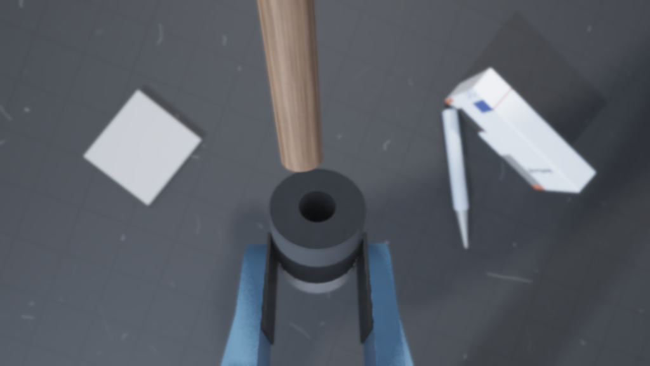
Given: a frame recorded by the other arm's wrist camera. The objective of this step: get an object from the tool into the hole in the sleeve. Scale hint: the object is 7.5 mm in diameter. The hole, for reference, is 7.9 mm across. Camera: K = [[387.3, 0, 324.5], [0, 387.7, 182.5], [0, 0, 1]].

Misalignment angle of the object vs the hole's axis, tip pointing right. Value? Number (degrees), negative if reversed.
3

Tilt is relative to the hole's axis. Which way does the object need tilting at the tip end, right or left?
Left

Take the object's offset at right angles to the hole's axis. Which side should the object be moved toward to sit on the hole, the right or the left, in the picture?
right

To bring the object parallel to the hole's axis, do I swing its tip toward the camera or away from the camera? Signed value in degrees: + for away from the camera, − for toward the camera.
11

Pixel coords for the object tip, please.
[302, 157]

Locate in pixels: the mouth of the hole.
[317, 206]

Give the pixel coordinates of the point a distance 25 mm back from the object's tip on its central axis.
[287, 13]

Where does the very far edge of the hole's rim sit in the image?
[316, 190]

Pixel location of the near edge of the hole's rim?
[317, 222]

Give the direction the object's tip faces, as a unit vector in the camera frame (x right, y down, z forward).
[0.04, 0.73, 0.68]

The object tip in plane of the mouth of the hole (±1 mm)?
no

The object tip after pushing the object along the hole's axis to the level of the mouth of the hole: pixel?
[304, 206]
